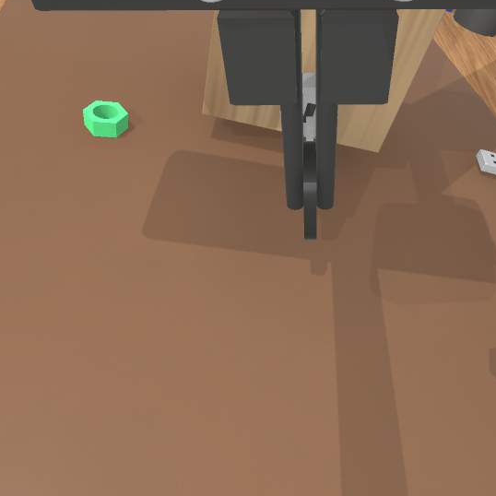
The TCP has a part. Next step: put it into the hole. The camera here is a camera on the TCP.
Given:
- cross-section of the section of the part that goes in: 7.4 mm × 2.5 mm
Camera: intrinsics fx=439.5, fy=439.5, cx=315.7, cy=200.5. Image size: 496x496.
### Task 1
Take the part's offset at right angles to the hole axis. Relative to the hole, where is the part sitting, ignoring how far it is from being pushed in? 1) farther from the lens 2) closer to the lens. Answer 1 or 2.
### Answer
1
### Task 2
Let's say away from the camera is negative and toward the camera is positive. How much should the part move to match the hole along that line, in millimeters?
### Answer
+1.7 mm
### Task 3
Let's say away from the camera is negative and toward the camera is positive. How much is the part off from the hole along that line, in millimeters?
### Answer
-1.7 mm
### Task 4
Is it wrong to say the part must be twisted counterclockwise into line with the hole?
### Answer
Yes
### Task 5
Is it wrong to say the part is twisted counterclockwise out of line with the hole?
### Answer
No
